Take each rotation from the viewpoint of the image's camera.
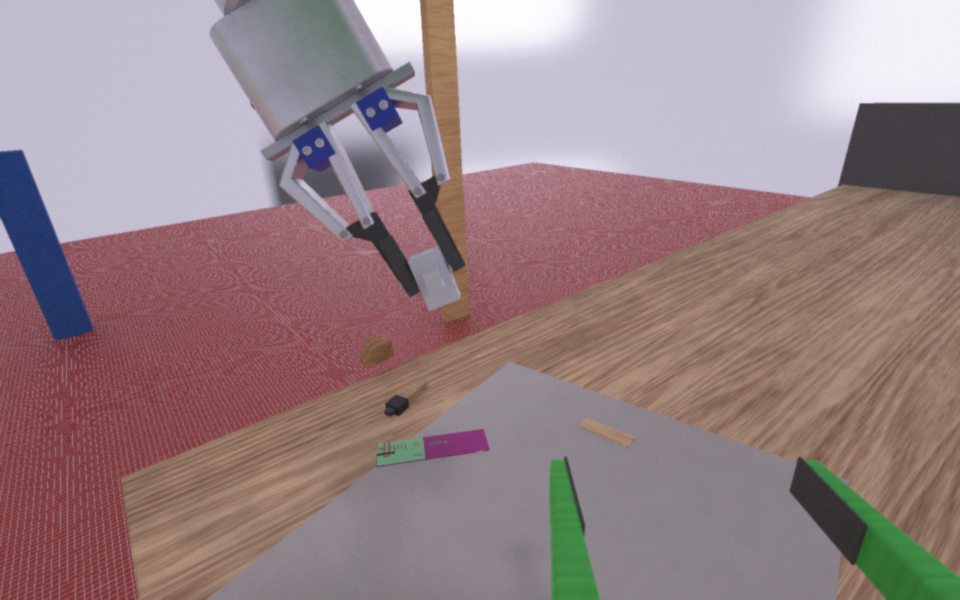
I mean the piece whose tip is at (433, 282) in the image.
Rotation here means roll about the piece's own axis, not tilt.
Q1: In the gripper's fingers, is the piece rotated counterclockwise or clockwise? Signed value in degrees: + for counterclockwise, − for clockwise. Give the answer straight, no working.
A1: -8
